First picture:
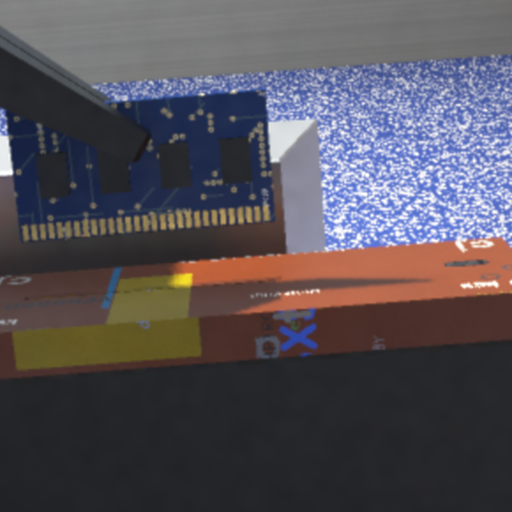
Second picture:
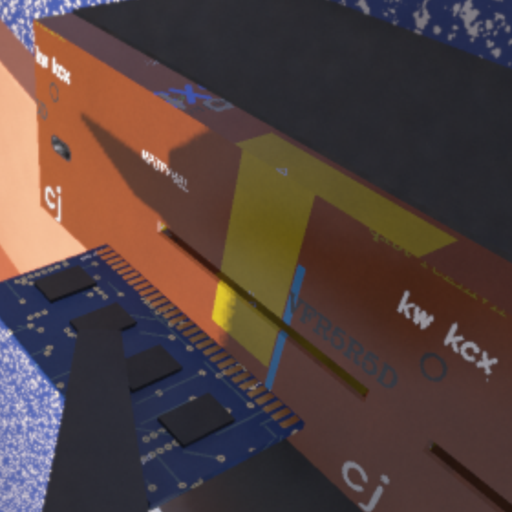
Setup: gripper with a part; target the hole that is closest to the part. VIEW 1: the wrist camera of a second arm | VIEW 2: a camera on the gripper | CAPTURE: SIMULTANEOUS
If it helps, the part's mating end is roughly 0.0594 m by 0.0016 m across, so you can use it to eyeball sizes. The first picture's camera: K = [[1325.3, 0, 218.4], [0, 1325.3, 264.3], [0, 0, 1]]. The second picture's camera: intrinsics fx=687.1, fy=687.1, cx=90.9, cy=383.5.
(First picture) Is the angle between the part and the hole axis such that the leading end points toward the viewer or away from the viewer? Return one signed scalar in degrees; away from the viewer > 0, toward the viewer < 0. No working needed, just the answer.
-1
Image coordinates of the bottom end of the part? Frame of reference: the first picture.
[148, 231]
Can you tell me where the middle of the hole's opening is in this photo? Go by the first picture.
[153, 288]
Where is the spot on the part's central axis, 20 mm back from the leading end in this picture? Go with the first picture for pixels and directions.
[139, 146]
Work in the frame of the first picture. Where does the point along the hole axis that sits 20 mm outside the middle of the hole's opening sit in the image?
[145, 204]
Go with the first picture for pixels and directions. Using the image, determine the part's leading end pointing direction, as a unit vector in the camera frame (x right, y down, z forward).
[0.08, 0.97, 0.23]
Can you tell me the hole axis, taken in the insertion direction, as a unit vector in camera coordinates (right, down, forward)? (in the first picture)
[0.08, 0.97, 0.24]
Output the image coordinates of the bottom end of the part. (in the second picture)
[192, 323]
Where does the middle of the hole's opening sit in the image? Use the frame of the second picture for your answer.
[248, 300]
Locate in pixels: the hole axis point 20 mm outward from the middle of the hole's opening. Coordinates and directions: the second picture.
[165, 334]
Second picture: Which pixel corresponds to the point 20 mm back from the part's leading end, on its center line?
[103, 362]
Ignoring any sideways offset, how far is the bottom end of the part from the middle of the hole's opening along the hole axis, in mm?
14 mm
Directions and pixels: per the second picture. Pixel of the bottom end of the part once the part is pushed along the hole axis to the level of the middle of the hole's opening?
[248, 300]
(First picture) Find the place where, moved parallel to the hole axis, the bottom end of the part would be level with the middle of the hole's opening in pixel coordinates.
[153, 287]
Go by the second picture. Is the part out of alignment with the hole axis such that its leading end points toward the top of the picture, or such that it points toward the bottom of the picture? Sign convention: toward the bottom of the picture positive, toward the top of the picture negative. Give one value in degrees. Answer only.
-1
